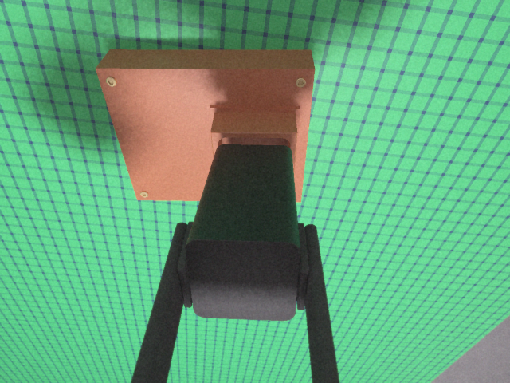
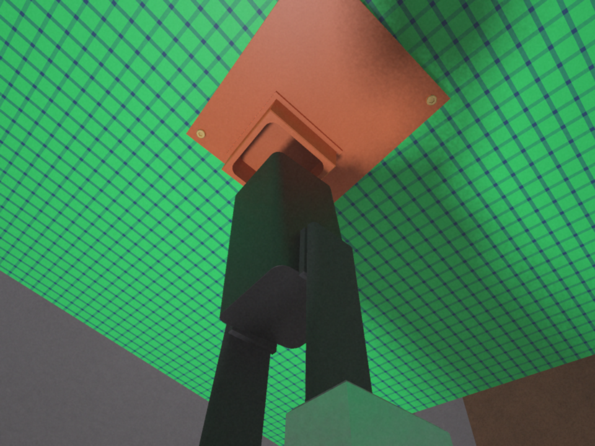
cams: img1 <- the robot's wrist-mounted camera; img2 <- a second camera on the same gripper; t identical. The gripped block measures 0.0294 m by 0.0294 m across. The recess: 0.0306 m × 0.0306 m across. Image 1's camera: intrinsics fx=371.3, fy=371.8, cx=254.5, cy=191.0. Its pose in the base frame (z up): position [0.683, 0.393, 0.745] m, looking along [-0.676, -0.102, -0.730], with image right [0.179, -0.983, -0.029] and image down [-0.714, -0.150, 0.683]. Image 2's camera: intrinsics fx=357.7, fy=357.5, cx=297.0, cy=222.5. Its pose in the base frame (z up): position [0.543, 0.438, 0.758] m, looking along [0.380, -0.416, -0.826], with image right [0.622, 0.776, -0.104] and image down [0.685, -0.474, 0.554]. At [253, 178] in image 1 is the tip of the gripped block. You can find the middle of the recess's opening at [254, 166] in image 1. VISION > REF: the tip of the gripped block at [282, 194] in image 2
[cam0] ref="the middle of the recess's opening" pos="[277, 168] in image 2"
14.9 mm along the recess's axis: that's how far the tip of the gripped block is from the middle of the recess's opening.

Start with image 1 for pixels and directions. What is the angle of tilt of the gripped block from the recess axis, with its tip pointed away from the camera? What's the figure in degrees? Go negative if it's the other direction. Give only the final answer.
11
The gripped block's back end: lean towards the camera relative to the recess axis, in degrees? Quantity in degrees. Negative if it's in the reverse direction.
11
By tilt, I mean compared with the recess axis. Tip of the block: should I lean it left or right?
Left.
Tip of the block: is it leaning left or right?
Right.
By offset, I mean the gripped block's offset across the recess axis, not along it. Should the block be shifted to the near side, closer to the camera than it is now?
No
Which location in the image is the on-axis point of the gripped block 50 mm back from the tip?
[245, 265]
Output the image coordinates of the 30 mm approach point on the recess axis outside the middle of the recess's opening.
[251, 216]
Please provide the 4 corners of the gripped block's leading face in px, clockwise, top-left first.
[215, 144], [292, 145], [289, 209], [219, 207]
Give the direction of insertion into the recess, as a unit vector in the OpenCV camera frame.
[0.03, -0.68, 0.73]
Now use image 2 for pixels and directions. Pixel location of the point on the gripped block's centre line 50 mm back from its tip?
[287, 293]
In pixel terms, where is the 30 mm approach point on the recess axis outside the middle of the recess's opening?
[264, 203]
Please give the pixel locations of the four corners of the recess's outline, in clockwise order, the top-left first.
[271, 118], [327, 166], [282, 210], [228, 169]
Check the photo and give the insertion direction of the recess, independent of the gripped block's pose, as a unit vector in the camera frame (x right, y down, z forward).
[0.10, -0.55, 0.83]
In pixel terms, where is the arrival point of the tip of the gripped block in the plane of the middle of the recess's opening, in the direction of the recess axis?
[287, 177]
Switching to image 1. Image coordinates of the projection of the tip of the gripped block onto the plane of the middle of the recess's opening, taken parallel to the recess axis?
[255, 155]
